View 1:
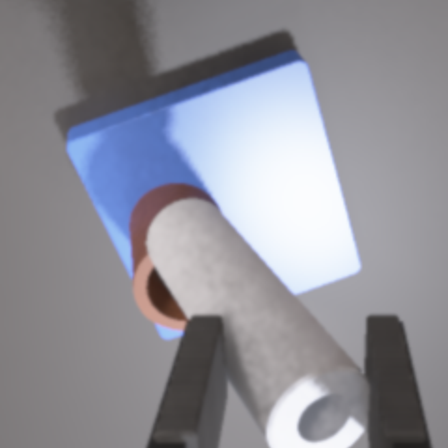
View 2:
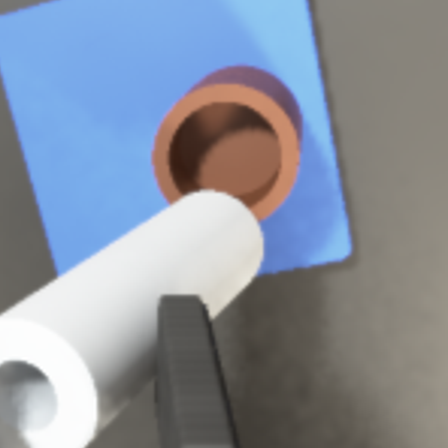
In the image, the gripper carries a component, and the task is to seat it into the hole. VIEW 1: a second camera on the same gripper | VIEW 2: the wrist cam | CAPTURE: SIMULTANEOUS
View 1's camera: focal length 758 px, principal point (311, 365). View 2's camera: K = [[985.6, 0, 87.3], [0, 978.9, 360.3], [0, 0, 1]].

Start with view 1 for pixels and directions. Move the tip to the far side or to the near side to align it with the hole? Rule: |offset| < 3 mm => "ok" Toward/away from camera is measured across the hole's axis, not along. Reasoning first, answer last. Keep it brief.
Tip at (188, 239), hole at (188, 287)
Gap along the axis ≈ 4.0 mm
Pushed straight in, it lands at (187, 232)
Its miss has a component of 54.4 px to the near side
Scale that way ≈ 3.39 px/mm
Offset = 54.4 / 3.39 = 16.0 mm
Answer: Far side

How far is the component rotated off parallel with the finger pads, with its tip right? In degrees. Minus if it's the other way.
-25

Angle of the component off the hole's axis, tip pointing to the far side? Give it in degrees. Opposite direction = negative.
0

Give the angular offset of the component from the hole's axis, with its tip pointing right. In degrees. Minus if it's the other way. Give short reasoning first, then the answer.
Tip at (188, 239)
50 mm back along its center line: (265, 341)
If it were straight, that would be at (211, 356)
The difference has a component of 56.0 px right
At about 5.0 px/mm, that's 56.0 / 5.0 = 11.2 mm
Its tail end leans asin(11.2 / 50) = 13° that way, so its tip points left
Answer: -13
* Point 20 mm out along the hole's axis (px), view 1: (195, 328)
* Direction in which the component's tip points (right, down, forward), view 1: [-0.43, -0.53, 0.73]
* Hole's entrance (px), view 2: (224, 159)
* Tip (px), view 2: (210, 244)
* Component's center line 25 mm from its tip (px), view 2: (164, 281)
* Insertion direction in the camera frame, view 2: [0.22, -0.37, 0.90]
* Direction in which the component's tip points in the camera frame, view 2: [0.43, -0.36, 0.83]
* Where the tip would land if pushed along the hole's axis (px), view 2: (212, 238)
